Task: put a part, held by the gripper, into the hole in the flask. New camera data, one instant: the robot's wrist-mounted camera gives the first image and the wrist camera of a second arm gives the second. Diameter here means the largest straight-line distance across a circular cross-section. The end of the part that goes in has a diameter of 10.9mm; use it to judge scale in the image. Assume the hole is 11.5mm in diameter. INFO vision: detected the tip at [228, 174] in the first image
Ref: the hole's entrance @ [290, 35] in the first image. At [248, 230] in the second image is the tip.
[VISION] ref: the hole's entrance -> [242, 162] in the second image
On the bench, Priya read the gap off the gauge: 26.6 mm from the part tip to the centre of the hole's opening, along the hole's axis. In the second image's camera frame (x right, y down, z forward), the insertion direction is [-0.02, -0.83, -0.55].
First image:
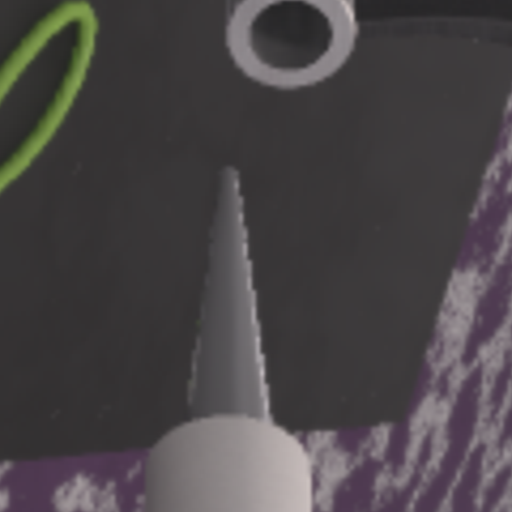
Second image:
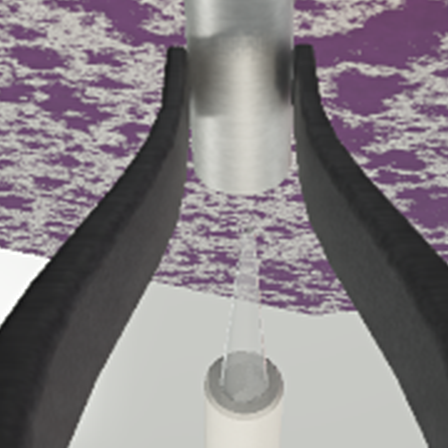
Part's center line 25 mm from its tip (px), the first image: [228, 309]
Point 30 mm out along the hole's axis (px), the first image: [295, 184]
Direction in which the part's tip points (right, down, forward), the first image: [0.01, -0.81, 0.58]
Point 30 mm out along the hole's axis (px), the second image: [244, 274]
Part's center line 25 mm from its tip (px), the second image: [246, 310]
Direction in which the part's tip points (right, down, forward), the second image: [0.01, -0.83, -0.56]
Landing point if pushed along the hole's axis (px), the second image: [247, 130]
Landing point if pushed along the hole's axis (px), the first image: [228, 42]

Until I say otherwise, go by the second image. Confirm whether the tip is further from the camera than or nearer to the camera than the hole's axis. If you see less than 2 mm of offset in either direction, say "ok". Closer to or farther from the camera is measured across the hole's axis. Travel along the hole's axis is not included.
Further

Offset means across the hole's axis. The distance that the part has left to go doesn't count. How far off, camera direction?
8.5 mm too far from the camera.

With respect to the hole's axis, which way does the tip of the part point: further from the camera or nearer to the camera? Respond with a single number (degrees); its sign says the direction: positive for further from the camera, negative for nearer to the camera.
0.0

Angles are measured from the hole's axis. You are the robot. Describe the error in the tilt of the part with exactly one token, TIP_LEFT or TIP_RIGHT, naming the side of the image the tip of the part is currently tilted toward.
TIP_RIGHT

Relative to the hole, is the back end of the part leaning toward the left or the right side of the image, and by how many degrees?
Toward the left side, 1.8 degrees
